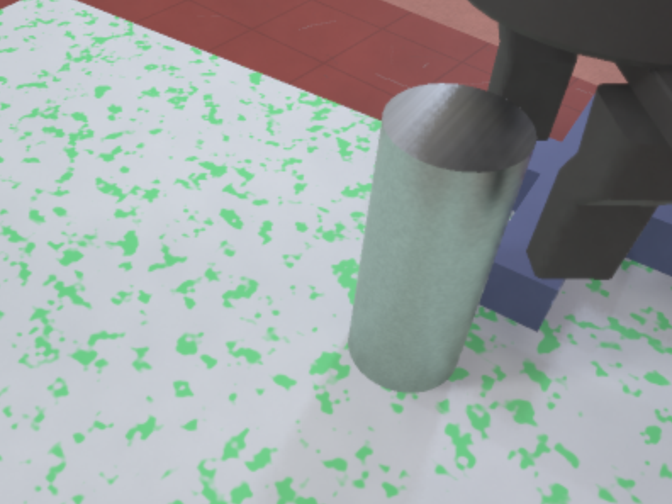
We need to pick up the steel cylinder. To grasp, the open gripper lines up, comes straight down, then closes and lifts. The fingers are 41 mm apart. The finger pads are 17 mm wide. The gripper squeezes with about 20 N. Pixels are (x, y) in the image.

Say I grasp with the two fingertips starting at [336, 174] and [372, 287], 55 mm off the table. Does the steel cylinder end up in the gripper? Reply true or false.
false
